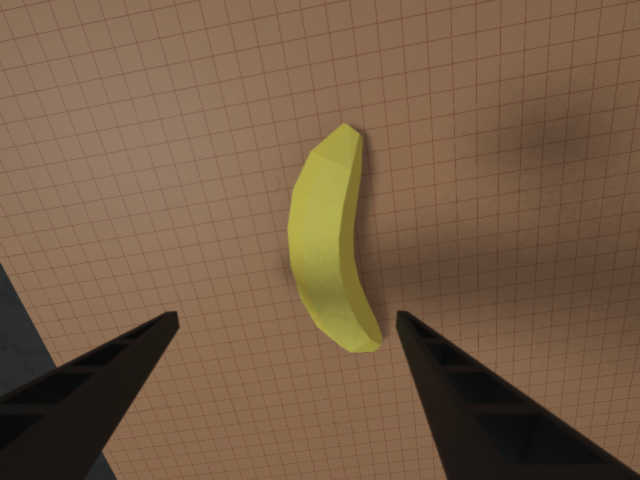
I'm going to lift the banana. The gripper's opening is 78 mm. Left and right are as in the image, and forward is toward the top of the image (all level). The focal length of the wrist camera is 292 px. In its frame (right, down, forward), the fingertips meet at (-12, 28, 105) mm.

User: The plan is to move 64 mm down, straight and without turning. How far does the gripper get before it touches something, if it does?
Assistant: About 55 mm
